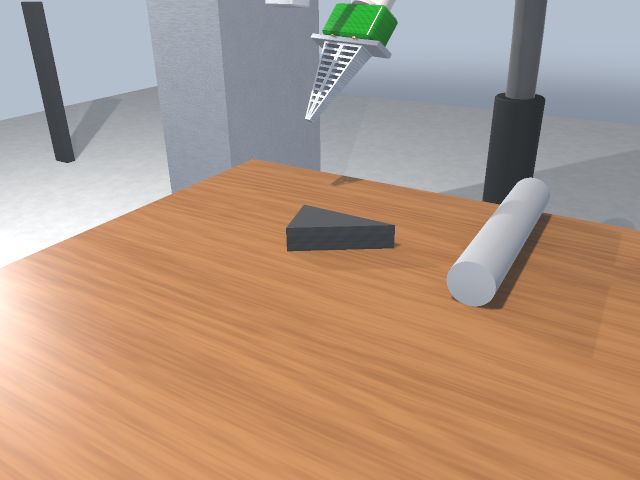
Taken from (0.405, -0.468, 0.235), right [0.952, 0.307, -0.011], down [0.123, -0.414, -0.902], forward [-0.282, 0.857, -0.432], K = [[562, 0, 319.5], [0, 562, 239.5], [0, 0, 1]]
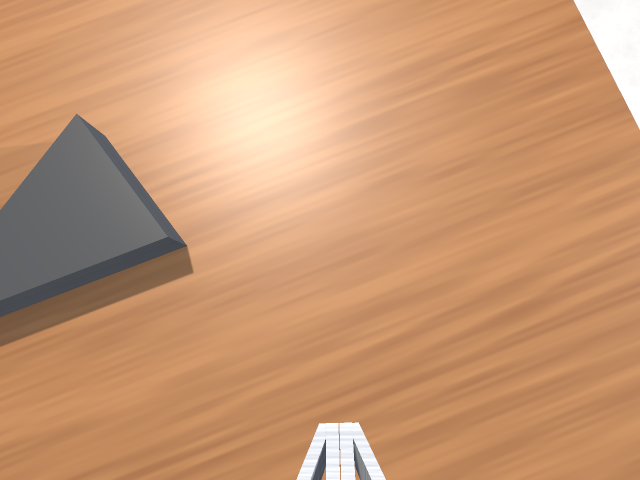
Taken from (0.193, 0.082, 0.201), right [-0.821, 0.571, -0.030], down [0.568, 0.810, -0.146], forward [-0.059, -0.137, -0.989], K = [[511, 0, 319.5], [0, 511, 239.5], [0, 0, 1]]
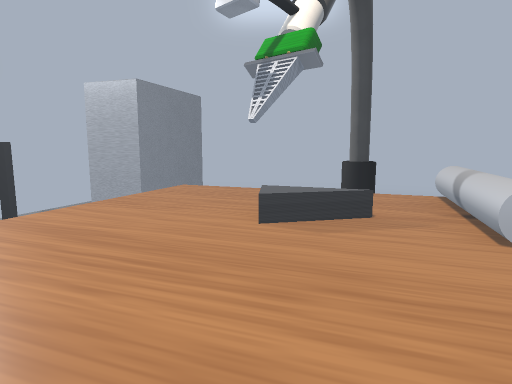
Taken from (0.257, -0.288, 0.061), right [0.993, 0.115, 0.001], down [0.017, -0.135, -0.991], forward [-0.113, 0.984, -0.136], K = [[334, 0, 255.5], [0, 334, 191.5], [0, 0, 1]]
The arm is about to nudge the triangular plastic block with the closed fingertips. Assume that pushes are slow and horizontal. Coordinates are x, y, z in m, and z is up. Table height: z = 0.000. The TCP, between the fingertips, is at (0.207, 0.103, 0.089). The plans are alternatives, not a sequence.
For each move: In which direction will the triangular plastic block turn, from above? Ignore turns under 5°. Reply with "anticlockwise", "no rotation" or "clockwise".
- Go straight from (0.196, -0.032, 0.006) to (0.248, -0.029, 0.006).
anticlockwise
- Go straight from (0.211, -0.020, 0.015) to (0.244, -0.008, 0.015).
no rotation
